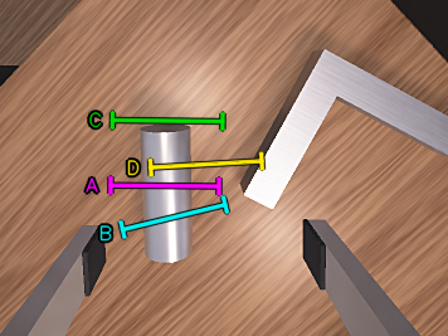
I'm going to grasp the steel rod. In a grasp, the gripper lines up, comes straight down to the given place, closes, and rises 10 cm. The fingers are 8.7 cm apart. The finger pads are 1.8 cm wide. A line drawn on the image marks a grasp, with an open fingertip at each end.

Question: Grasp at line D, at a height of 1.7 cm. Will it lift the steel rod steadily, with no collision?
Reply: No
